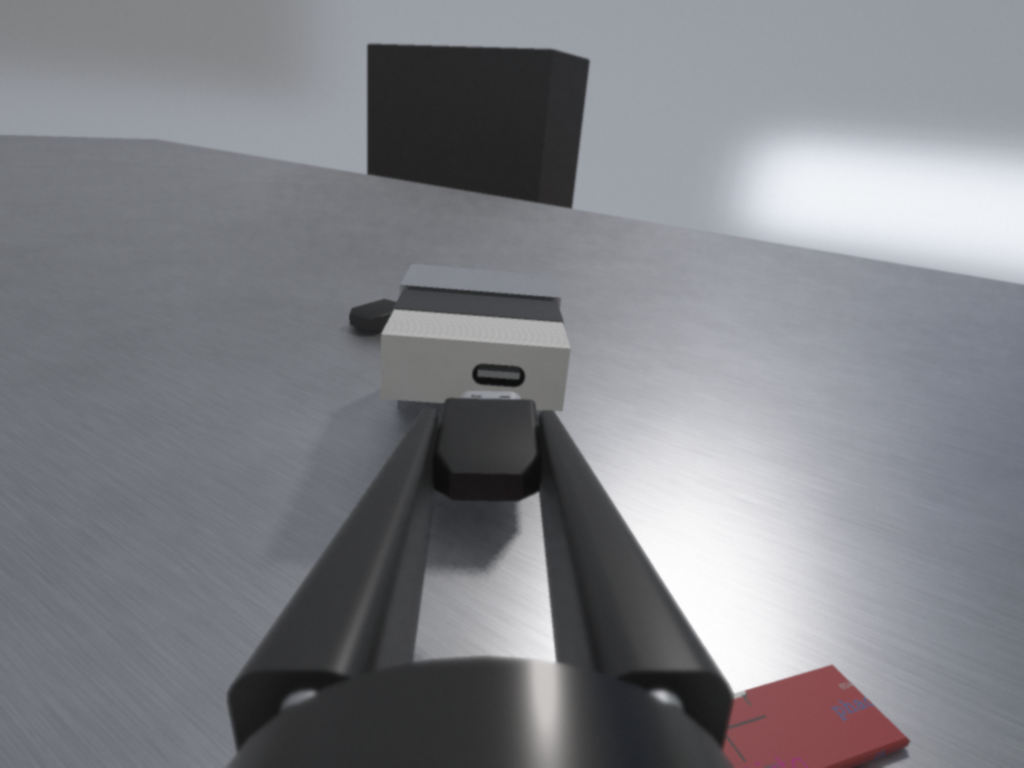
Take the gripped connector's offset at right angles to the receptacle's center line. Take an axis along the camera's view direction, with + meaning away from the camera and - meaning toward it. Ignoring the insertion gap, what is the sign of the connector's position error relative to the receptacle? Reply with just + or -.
-

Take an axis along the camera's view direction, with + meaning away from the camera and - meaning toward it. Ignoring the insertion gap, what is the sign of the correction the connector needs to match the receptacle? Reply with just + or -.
+

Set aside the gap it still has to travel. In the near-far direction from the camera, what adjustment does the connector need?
Move it farther from the camera.

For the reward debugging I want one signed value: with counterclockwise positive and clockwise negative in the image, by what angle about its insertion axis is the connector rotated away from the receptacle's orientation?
3°

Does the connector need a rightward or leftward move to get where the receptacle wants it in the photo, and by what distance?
Rightward, 2 mm

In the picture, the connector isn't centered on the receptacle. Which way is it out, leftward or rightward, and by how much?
Leftward, 2 mm

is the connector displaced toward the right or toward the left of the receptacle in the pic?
toward the left
